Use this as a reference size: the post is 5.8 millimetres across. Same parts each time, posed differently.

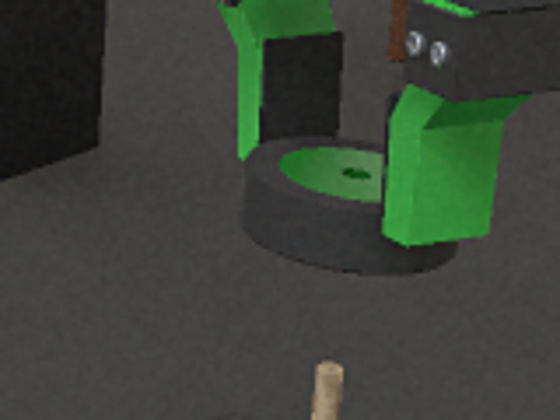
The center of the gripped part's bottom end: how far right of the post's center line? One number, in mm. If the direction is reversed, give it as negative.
+0.9
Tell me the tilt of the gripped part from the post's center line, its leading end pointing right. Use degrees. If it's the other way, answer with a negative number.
-3
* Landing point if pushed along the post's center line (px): (334, 368)
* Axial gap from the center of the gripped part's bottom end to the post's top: 31.1 mm

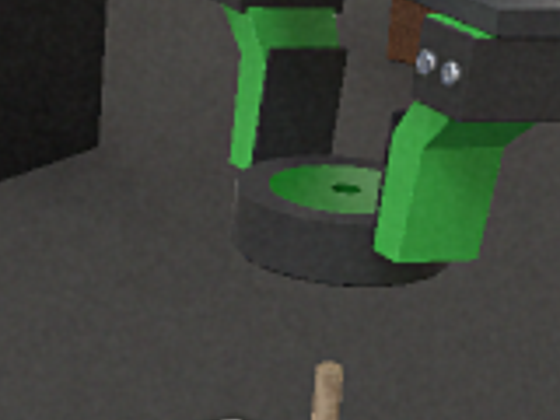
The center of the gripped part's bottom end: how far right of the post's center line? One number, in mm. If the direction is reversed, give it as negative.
-0.1
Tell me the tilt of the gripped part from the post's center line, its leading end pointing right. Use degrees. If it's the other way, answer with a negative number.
0
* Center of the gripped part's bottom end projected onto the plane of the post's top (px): (329, 366)
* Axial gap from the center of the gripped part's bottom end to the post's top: 27.2 mm

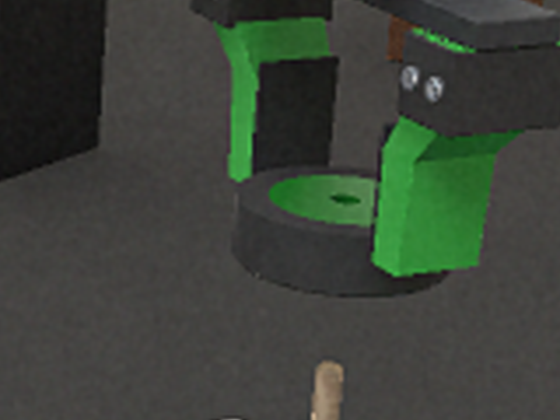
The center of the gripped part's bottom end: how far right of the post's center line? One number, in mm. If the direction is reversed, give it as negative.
0.0
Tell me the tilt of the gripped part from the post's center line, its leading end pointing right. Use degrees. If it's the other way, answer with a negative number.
0
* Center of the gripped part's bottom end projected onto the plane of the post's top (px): (330, 366)
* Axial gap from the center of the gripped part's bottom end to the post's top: 24.7 mm

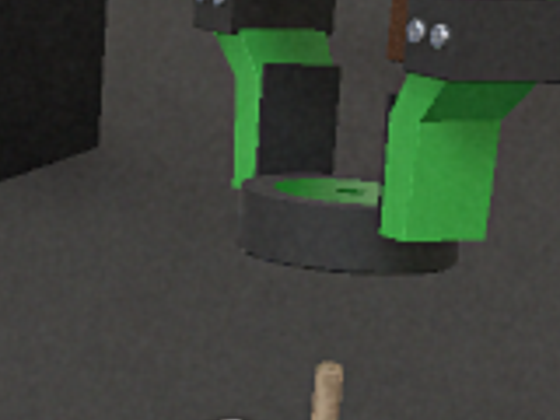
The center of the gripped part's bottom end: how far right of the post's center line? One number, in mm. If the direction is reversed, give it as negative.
+1.1
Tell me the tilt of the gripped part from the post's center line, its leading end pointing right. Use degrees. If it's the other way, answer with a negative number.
+1
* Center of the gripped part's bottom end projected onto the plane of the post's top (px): (335, 367)
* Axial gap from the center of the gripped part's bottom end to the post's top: 26.2 mm

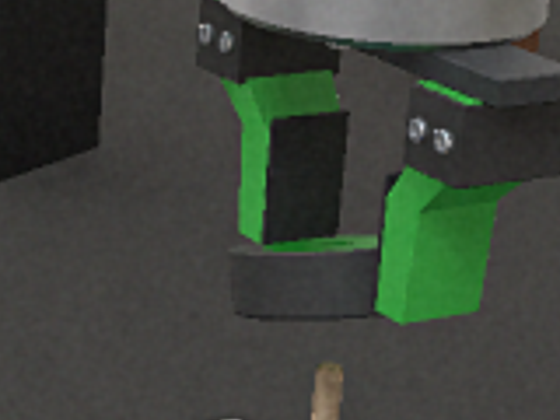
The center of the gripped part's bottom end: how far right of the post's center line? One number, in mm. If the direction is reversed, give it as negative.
+1.4
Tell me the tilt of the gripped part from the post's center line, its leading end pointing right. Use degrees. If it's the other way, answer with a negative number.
+9
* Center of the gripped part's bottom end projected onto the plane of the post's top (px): (336, 369)
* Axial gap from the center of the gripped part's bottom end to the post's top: 14.7 mm

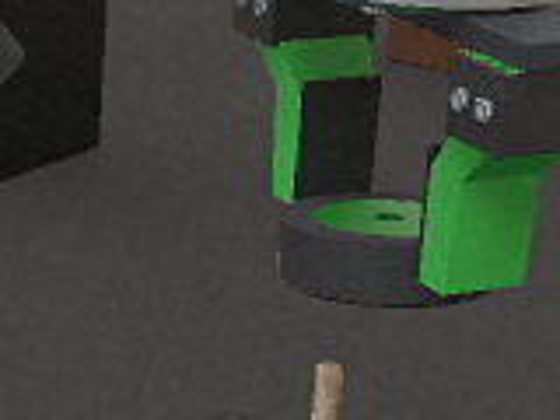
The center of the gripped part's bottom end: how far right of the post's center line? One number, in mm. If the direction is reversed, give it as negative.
+10.2
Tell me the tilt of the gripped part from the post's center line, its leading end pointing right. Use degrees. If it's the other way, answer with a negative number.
+3
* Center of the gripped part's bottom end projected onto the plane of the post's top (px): (377, 368)
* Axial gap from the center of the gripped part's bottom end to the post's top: 20.7 mm
